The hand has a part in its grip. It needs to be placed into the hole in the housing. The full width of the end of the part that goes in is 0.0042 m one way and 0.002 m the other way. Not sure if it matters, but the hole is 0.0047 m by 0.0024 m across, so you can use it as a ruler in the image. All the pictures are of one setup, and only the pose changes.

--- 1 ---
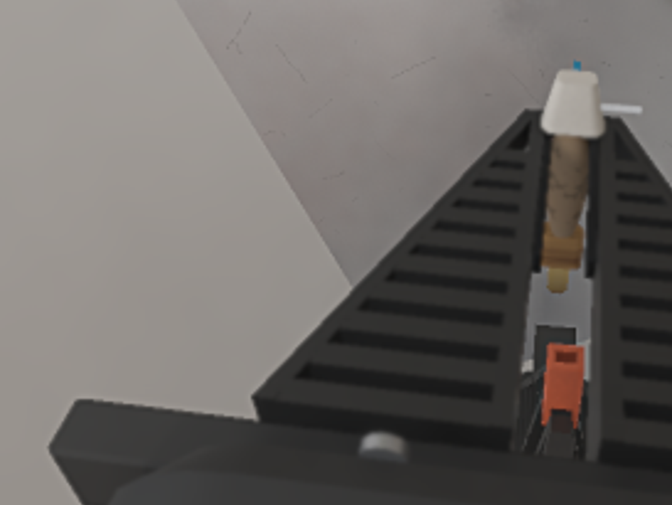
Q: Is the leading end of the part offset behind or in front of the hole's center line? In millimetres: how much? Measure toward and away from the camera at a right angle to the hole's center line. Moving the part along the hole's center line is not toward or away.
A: 2 mm behind
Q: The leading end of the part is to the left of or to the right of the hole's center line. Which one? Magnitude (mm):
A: 4 mm left
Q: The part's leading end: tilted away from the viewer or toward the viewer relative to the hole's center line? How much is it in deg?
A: 0°
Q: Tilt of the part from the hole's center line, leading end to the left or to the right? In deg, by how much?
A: 0°
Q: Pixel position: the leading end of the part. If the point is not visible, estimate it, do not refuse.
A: (556, 291)

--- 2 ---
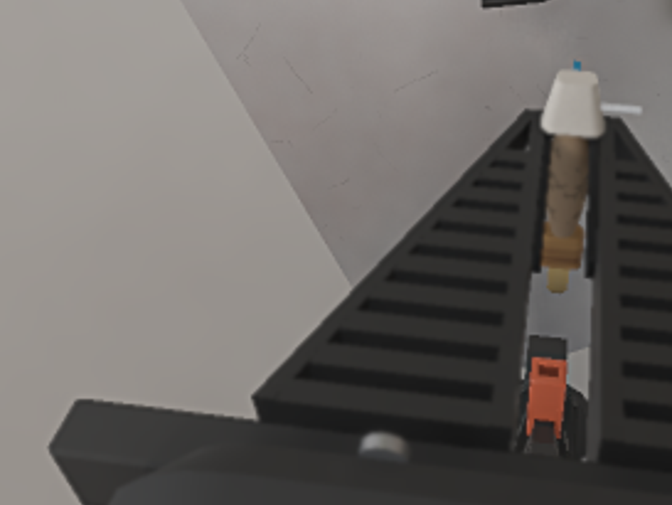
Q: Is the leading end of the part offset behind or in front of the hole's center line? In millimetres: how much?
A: 0 mm
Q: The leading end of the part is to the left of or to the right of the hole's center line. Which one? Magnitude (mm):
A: 0 mm
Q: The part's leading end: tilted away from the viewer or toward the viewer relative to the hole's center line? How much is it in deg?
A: 0°
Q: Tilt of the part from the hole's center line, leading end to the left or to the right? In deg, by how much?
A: 0°
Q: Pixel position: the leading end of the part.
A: (556, 291)
